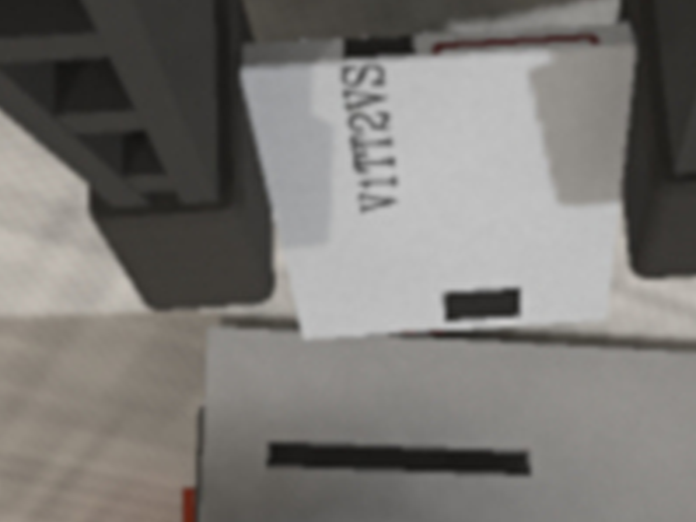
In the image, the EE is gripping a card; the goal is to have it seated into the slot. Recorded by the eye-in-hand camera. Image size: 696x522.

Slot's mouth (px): (401, 458)
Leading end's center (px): (455, 319)
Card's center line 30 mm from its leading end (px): (439, 66)
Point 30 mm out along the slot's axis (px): (455, 275)
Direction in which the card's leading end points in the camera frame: [0.00, 0.46, 0.89]
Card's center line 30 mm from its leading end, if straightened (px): (535, 60)
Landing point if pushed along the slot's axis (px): (411, 459)
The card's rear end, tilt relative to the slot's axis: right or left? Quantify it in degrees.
Left, 11 deg
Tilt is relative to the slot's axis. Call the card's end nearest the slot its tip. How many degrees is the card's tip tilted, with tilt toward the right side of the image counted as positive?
11°
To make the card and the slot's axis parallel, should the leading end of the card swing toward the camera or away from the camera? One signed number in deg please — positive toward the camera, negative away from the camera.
+5
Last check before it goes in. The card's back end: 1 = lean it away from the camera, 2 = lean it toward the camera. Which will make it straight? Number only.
1
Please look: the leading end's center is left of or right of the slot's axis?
Right
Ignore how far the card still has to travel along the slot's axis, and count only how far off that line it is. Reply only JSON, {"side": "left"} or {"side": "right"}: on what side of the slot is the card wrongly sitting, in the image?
{"side": "right"}
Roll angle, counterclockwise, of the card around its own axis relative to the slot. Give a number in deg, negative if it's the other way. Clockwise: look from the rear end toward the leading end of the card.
+1
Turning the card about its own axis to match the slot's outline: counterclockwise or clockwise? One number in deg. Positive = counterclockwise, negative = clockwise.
-1
